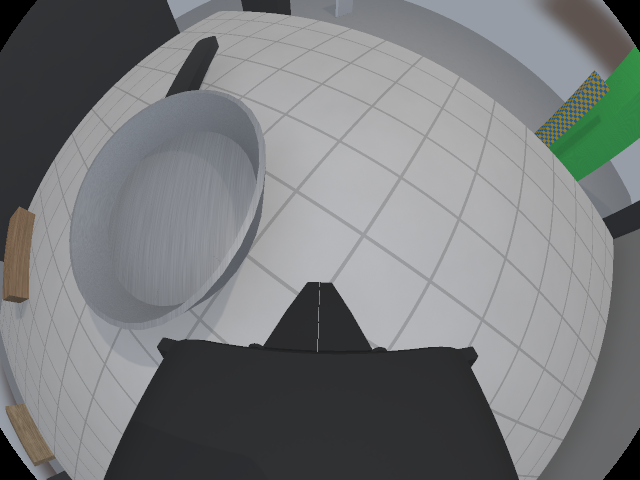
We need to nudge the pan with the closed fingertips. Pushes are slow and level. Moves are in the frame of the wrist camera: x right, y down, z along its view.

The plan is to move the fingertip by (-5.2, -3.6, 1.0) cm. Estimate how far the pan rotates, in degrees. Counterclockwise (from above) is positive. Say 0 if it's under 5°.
0
